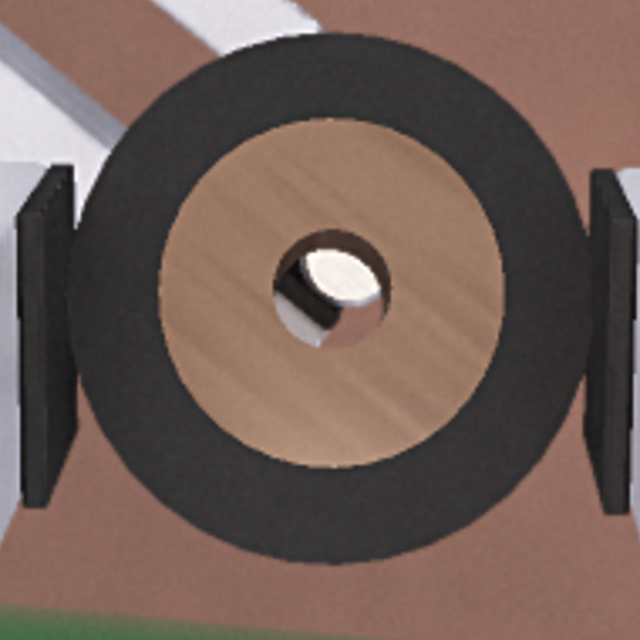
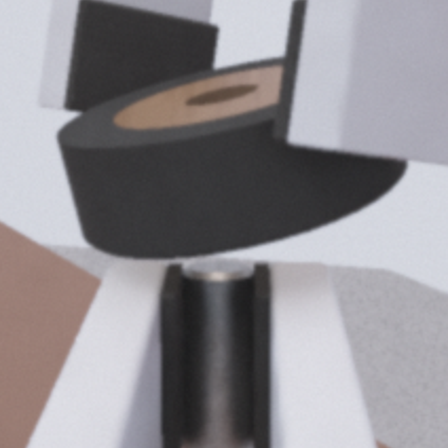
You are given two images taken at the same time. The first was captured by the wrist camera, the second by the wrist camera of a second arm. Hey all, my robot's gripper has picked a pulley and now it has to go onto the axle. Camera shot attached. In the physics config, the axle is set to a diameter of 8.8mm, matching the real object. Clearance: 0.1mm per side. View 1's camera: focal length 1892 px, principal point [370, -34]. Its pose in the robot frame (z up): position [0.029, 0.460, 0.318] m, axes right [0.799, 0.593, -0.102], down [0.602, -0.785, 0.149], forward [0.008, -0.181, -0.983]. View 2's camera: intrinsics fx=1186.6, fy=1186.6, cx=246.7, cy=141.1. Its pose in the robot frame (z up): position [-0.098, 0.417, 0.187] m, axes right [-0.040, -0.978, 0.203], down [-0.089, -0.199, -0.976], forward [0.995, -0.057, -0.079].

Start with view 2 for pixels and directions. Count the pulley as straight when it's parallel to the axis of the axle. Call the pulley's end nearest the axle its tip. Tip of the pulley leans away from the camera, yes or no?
Yes

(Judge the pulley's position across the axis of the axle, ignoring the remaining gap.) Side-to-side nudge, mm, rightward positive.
-3 mm

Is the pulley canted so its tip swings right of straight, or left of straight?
Right

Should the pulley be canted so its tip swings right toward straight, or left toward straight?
Left

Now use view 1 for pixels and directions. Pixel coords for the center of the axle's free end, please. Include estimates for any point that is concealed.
[349, 257]

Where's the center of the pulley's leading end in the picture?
[327, 305]

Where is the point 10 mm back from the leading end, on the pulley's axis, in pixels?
[331, 292]

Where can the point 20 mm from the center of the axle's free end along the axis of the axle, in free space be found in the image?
[351, 293]

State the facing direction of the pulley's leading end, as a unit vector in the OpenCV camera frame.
[-0.05, 0.27, 0.96]

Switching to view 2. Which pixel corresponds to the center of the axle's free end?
[218, 266]

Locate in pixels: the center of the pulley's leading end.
[245, 198]

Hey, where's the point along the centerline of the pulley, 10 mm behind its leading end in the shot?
[227, 120]

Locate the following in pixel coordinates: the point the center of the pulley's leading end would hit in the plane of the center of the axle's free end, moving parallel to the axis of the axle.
[245, 266]

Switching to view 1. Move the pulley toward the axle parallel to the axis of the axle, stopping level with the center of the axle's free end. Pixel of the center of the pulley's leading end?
[328, 289]
